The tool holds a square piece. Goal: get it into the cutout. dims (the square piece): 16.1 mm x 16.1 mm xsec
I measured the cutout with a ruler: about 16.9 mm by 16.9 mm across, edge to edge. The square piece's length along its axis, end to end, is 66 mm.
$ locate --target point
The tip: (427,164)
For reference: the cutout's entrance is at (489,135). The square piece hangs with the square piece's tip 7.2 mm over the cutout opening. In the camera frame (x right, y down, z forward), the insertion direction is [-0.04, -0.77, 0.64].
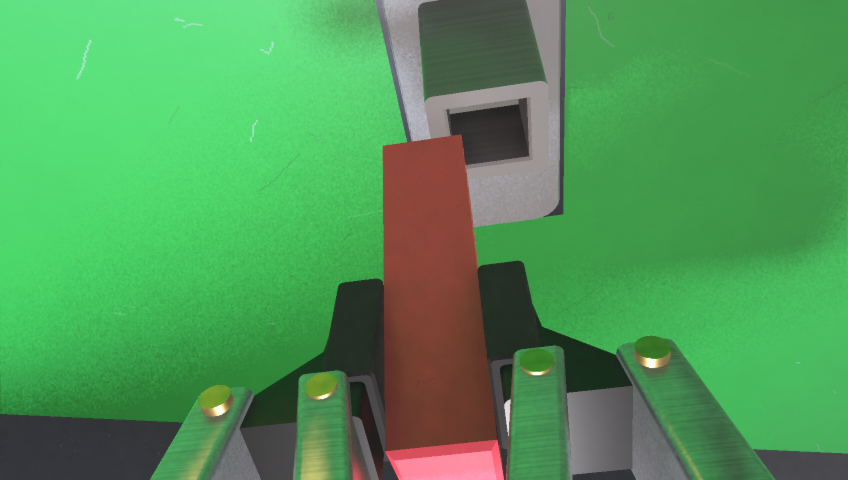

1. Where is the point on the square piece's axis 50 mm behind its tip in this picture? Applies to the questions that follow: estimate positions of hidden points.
(441,376)
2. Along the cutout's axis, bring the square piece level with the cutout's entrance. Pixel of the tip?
(425,141)
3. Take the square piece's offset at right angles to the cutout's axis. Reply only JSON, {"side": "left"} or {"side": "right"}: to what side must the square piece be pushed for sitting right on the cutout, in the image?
{"side": "right"}
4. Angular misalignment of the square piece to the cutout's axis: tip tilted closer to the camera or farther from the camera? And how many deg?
0 degrees
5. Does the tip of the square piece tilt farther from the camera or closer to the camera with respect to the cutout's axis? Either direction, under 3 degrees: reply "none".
none
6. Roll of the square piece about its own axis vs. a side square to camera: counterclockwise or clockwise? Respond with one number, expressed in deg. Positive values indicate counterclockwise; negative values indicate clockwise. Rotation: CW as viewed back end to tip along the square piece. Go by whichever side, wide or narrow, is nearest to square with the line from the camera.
+5
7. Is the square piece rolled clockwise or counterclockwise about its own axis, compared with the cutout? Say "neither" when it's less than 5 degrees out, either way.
neither
